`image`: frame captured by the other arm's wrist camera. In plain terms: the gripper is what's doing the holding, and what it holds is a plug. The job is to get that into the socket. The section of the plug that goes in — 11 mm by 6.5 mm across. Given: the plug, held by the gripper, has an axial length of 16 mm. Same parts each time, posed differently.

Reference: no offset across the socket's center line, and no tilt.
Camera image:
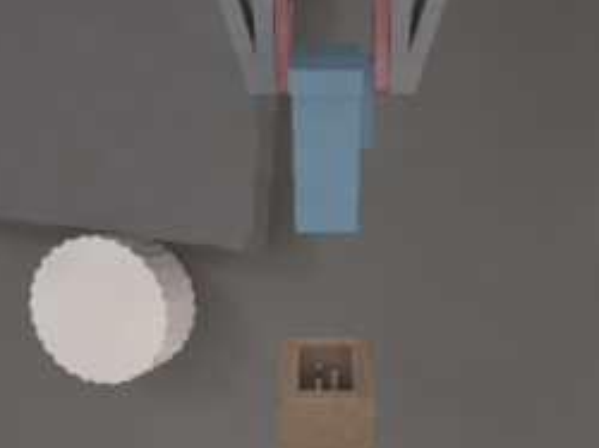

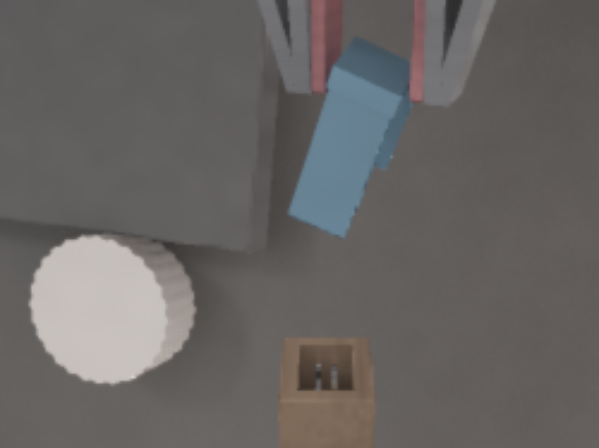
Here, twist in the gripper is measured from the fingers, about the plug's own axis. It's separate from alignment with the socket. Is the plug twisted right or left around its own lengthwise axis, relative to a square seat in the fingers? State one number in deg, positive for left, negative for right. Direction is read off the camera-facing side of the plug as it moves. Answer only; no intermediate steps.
-8.8
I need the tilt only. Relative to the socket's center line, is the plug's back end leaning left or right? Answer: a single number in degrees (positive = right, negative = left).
19.5
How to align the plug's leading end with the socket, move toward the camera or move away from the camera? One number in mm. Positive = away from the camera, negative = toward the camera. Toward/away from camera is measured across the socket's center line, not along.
-2
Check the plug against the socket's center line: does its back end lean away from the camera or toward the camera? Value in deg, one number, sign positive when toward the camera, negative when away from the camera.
6.0
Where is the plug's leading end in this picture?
(325, 209)
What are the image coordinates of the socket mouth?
(326, 366)

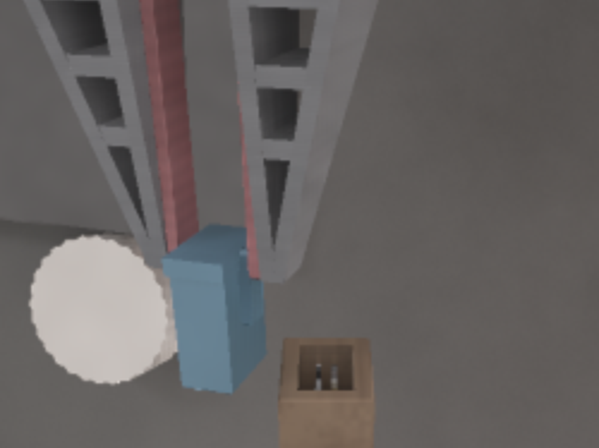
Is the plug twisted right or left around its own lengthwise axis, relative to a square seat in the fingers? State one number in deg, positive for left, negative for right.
0.0
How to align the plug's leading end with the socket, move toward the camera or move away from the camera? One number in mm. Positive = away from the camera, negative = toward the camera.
1
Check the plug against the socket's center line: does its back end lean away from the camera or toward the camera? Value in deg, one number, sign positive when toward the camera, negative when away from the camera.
-2.8
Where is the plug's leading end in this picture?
(225, 371)
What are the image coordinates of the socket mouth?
(326, 366)

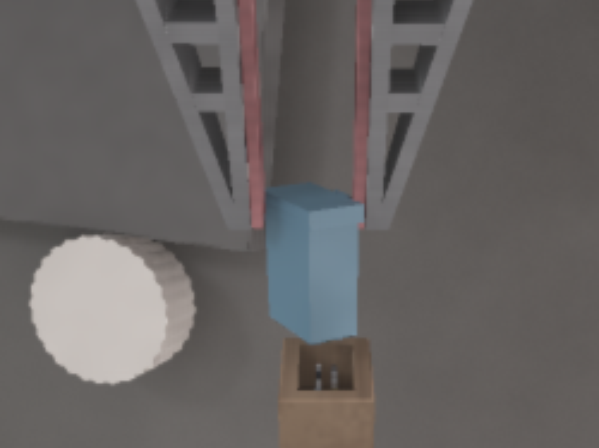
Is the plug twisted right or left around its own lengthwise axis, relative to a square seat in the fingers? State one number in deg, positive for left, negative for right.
-29.5
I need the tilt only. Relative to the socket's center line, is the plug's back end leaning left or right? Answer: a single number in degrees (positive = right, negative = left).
-0.1
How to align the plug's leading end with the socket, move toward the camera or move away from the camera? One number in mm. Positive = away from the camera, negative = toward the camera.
-4
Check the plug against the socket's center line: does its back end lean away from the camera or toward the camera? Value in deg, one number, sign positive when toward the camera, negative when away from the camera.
-5.4
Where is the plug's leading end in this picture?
(312, 327)
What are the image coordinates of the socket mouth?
(326, 366)

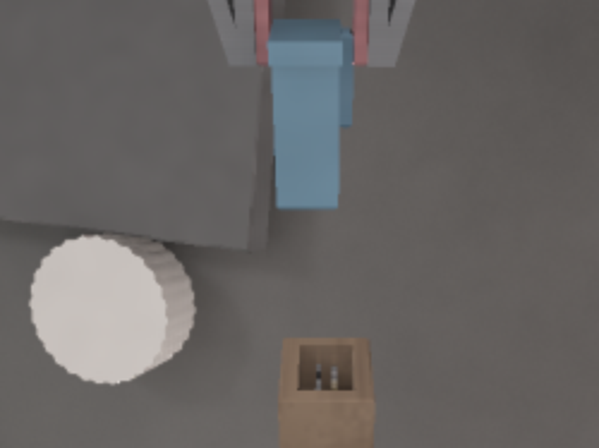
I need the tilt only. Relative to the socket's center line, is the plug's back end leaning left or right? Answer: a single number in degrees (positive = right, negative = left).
0.0
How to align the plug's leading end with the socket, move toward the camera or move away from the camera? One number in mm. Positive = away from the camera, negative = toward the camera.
-2
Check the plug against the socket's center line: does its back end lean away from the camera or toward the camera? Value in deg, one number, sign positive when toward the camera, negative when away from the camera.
0.0
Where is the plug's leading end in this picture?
(308, 192)
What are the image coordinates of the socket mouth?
(326, 366)

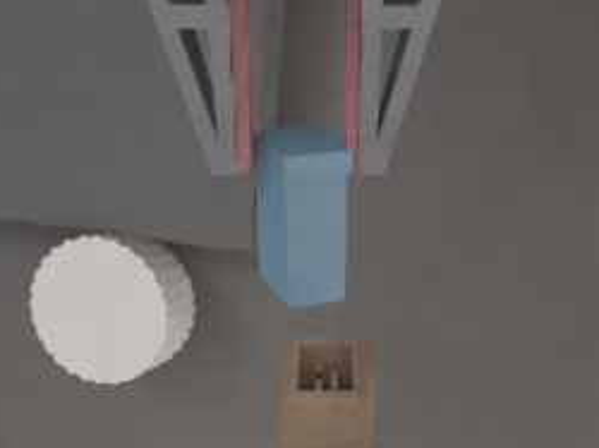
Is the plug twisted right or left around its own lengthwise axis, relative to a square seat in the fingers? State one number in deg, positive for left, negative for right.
-20.2
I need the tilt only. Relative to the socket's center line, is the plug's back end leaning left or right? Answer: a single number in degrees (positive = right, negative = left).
-0.2
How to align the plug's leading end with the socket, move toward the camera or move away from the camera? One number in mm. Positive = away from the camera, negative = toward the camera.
3
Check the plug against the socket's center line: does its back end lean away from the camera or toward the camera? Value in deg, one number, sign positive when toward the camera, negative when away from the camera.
-3.2
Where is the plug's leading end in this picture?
(301, 289)
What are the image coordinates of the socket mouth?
(326, 366)

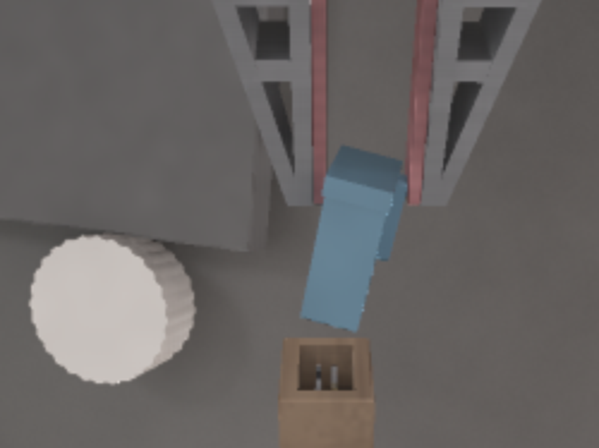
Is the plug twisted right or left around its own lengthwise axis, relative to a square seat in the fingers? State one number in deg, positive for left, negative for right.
8.4
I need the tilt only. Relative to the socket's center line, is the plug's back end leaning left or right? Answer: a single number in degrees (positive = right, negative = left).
11.8
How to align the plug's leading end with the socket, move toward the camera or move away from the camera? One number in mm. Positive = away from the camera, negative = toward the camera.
2
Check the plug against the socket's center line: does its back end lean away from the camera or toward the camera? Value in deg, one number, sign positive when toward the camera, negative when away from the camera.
-0.6
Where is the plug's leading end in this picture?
(334, 306)
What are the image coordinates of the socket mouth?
(326, 366)

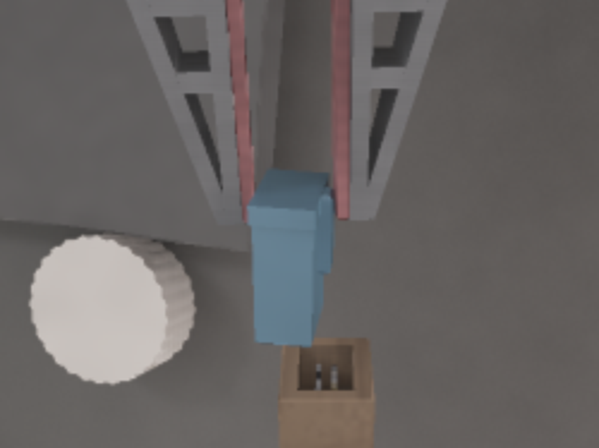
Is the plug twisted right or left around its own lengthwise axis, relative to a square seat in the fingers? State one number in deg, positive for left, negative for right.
10.5
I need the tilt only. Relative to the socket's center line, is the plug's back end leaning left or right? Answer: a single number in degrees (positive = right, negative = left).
1.7
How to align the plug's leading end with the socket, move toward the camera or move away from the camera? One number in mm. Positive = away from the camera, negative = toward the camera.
1
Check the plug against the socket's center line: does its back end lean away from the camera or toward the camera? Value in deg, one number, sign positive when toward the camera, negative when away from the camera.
-0.1
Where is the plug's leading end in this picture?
(290, 324)
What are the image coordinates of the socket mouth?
(326, 366)
